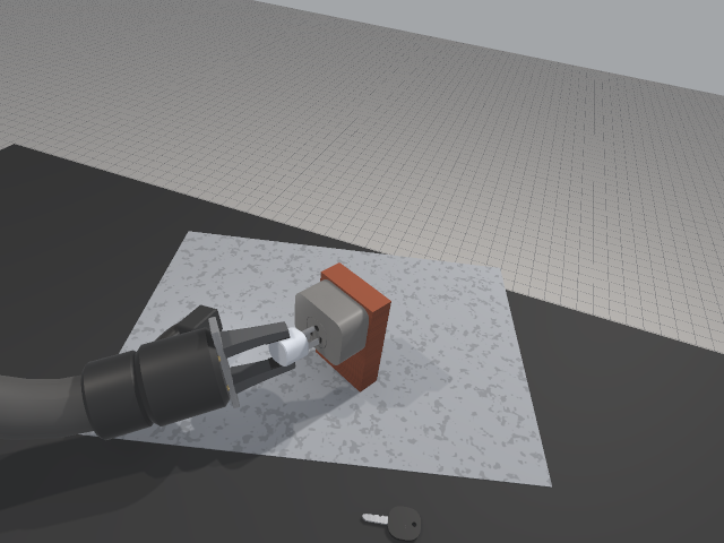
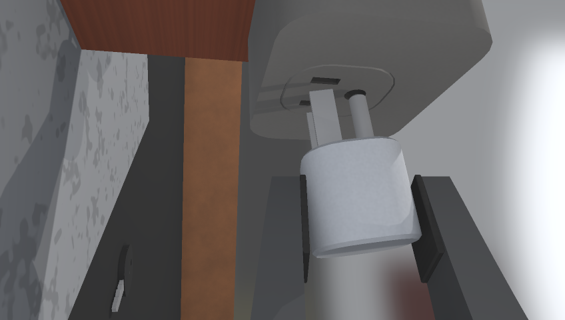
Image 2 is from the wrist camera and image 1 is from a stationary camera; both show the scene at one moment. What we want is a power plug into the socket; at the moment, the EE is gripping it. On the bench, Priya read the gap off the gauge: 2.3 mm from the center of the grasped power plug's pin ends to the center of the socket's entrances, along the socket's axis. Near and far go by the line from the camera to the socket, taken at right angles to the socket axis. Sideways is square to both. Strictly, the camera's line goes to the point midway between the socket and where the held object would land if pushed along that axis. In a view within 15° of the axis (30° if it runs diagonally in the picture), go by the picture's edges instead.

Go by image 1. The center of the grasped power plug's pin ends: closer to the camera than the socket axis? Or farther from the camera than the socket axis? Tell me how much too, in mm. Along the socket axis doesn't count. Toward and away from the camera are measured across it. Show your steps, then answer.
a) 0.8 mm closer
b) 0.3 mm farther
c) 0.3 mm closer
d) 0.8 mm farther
Image 1: tip at (313, 333), socket at (316, 332)
Image 2: tip at (336, 99), socket at (335, 93)
Let g be the gap along the axis, d the offset away from image 1's camera, and s the offset downward in image 1
s ≈ -0.5 mm
In image 1 it looks 2.4 mm out along the axis: 0.88 g + 0.47 d = 2.4
In image 2 it looks 1.6 mm out along the axis: 0.88 g - 0.4 d + 0.26 s = 1.6
Solving: g = 2.3 mm, d = 0.8 mm
Final answer: d
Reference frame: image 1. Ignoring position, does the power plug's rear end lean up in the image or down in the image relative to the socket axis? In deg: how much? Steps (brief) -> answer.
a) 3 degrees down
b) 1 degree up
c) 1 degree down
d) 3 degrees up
Tip at (313, 333)
30 mm back along its center line: (288, 346)
If it were straight, that would be at (288, 348)
The difference has a component of 1.6 px up in the image
At about 1.11 px/mm, that's 1.6 / 1.11 = 1.4 mm
Its rear end leans asin(1.4 / 30) = 3° that way, so its tip points down in the image
Final answer: d
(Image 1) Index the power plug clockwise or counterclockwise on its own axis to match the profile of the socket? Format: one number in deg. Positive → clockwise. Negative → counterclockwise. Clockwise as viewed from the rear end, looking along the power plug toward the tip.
12
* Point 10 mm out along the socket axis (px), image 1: (308, 337)
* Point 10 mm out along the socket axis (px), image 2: (339, 125)
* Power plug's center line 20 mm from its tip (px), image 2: (349, 166)
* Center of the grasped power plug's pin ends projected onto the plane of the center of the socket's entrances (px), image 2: (335, 92)
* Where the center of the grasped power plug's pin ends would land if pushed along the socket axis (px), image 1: (315, 332)
